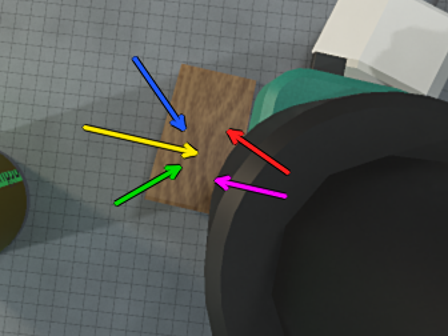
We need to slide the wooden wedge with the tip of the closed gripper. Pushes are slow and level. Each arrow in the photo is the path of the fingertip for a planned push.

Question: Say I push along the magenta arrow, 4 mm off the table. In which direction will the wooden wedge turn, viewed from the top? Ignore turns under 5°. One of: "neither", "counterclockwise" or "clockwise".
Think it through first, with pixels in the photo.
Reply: The push goes from (284, 196) to (217, 180).
In the photo, it goes mostly left.
The center of mass is at (200, 153).
The push's line passes below the center of mass.
Pushing left, below the center of mass, turns it clockwise.
Answer: clockwise
